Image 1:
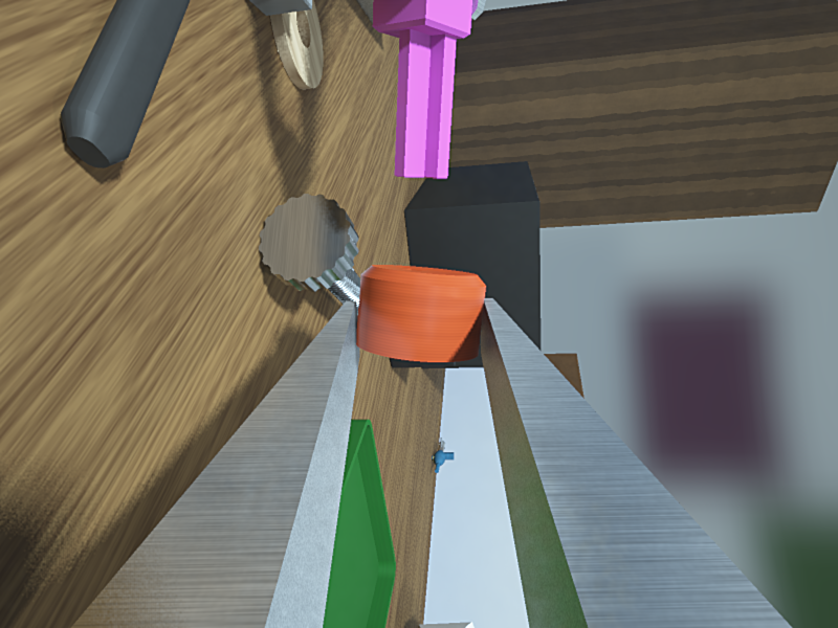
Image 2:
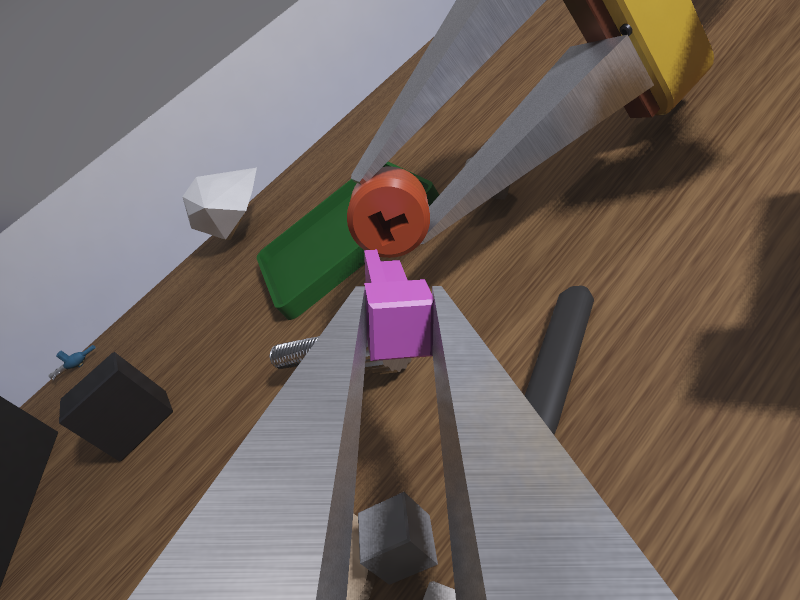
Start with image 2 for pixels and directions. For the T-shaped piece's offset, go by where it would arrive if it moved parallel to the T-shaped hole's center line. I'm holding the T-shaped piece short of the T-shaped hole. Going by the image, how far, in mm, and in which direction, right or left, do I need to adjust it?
2.3 mm, right
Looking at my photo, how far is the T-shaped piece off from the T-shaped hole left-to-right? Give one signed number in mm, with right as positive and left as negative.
-2.3 mm
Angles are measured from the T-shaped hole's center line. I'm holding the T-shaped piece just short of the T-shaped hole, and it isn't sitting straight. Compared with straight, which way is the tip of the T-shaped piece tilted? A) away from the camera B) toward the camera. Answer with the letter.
A
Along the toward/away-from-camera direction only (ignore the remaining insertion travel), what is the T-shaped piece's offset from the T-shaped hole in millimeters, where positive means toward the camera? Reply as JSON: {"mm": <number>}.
{"mm": -6.2}
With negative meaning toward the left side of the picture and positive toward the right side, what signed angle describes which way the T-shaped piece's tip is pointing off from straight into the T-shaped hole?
-7°
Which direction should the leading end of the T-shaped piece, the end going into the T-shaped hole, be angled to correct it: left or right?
right
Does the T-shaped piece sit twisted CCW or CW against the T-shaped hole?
It sits twisted 24° CW.
